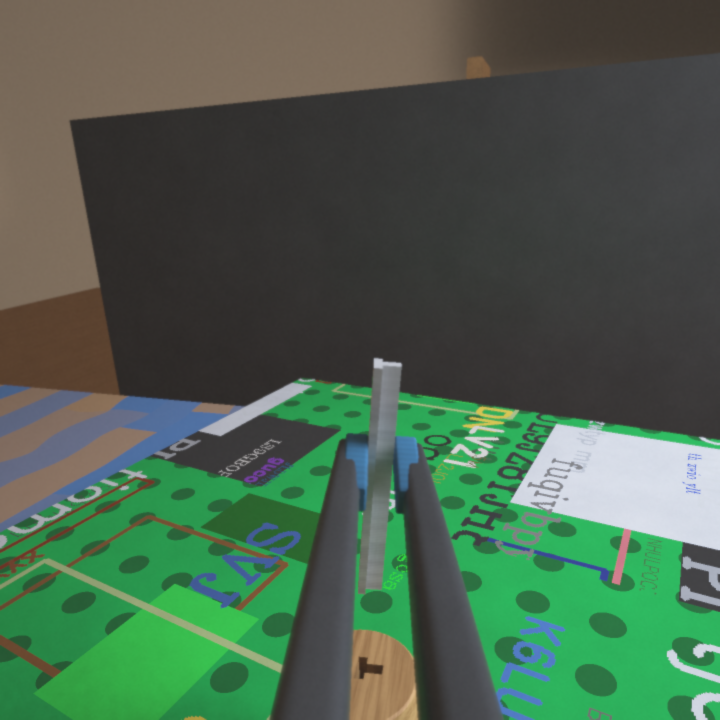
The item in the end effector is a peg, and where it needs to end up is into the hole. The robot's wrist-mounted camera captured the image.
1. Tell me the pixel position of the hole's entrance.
(369, 668)

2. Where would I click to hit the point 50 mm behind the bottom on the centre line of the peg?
(381, 443)

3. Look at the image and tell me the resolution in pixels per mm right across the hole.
3.4

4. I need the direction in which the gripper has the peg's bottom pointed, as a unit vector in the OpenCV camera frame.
[-0.06, 0.94, 0.34]

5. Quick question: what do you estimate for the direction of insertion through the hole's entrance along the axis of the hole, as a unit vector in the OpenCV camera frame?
[0.04, 0.95, 0.30]

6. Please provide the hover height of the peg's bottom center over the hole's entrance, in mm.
15 mm

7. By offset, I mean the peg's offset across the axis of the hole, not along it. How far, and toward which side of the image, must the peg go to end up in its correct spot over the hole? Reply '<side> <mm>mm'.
left 1mm

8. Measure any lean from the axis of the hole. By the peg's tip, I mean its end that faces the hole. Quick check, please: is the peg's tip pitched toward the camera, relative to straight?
No

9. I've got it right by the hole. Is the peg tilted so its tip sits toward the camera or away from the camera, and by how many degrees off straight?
Tip away from the camera, 3°

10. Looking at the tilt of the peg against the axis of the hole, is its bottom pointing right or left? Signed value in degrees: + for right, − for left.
-6

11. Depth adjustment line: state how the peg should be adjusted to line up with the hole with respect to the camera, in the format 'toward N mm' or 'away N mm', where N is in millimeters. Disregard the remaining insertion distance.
toward 17 mm

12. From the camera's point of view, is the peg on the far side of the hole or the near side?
The far side

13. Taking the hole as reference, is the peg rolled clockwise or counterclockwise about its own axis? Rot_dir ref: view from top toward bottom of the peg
counterclockwise

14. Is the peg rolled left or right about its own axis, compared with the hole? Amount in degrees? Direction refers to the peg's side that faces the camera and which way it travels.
right, 9 degrees
